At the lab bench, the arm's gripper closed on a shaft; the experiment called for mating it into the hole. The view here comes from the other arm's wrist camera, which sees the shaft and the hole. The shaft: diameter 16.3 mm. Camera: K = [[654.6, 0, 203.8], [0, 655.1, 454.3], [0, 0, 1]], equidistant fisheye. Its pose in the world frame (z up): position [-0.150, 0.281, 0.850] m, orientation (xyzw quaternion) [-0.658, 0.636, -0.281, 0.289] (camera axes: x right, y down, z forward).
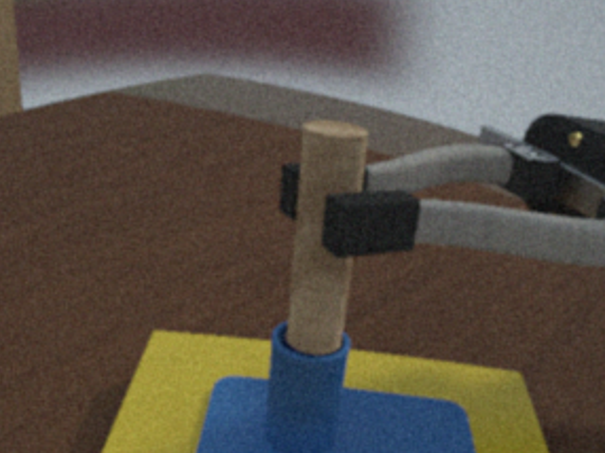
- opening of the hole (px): (311, 337)
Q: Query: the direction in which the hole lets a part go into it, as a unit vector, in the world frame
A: [0.00, 0.00, -1.00]
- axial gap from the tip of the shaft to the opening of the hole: 0.6 mm
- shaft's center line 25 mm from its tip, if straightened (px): (322, 263)
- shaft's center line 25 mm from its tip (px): (322, 263)
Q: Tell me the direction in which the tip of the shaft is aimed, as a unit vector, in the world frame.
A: [0.00, 0.00, -1.00]
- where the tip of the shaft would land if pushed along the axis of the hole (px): (313, 340)
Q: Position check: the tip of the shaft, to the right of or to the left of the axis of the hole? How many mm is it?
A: 0.9 mm right
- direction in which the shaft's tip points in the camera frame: [0.00, 0.74, 0.68]
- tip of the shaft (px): (313, 339)
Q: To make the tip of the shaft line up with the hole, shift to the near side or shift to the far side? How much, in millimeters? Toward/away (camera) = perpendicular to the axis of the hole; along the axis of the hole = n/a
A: 1.6 mm to the far side
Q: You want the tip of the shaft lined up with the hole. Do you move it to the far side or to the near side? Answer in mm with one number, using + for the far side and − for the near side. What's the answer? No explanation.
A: 1.6
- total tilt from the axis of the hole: 0.1 degrees
